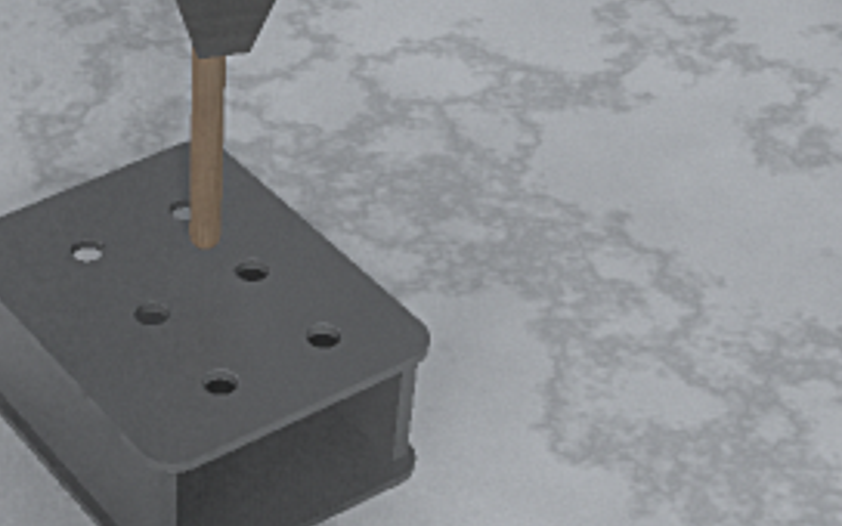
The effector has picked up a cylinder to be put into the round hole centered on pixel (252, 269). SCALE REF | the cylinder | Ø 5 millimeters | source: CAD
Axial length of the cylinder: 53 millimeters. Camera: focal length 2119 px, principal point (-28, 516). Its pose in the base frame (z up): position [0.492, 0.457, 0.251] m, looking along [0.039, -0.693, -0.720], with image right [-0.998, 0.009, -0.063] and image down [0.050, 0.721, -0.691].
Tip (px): (205, 245)
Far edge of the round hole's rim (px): (252, 259)
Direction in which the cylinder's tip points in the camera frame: [0.06, 0.69, 0.72]
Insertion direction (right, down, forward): [0.06, 0.69, 0.72]
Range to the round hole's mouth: 34.9 cm
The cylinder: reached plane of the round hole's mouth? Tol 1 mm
No
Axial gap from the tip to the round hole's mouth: 6 mm
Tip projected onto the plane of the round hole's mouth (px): (204, 275)
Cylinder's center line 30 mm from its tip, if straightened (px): (208, 88)
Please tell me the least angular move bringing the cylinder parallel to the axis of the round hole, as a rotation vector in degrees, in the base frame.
[0, 0, 0]
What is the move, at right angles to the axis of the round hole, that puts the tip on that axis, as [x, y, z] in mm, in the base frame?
[-7.8, -0.8, 0.0]
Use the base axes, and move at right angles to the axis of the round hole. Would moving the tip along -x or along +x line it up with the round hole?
-x
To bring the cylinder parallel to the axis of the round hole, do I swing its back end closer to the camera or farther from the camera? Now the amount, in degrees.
0°
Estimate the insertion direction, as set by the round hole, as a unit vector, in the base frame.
[0.00, 0.00, -1.00]
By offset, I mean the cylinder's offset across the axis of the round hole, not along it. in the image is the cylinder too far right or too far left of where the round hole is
too far left
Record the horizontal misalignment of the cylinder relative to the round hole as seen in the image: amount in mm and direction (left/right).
8 mm left
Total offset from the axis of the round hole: 8 mm
